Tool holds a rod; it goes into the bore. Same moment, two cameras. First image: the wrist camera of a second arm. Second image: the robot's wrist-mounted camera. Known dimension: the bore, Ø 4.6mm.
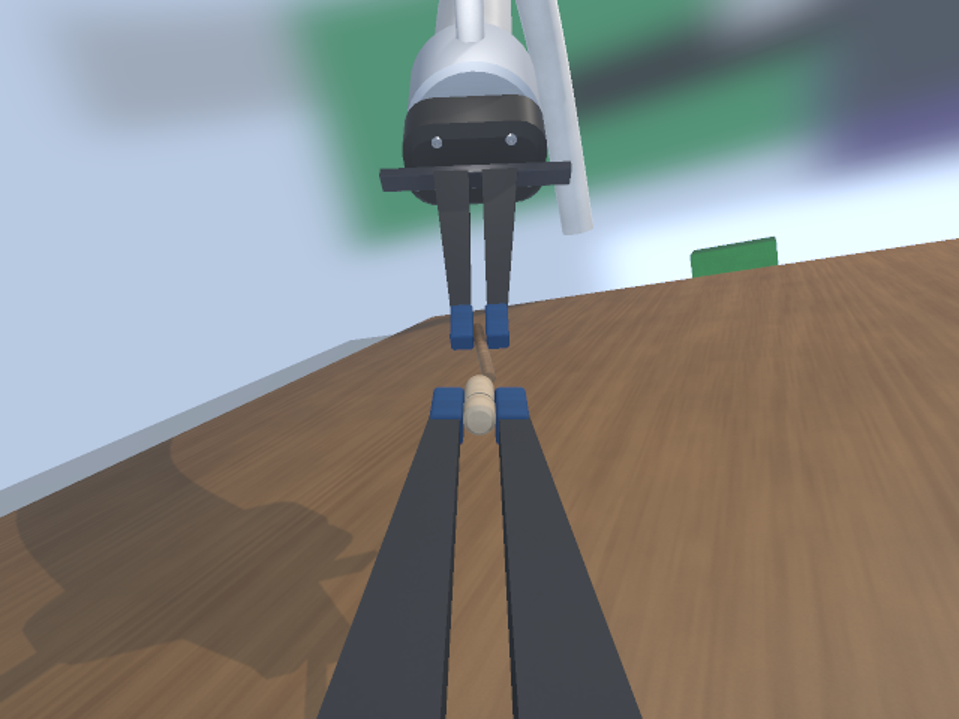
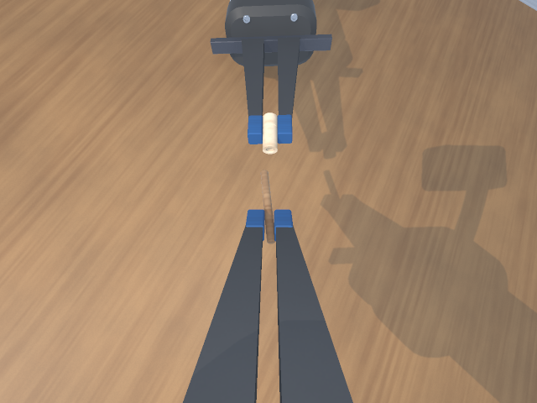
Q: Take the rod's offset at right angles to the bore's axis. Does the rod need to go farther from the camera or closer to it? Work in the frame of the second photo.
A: Closer to the camera, by 1.8 mm.

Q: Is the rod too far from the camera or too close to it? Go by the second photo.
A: Too far from the camera, by 1.8 mm.

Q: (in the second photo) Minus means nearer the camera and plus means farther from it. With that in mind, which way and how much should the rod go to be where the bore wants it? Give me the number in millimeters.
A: -1.8 mm

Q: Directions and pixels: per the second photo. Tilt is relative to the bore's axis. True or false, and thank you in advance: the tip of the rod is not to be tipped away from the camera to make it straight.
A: True

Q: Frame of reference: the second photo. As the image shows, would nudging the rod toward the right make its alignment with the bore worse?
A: No

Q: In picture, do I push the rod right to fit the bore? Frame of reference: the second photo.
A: Yes

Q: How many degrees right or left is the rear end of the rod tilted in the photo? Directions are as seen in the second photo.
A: 5° right.

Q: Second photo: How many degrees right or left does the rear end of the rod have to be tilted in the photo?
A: 5° left.
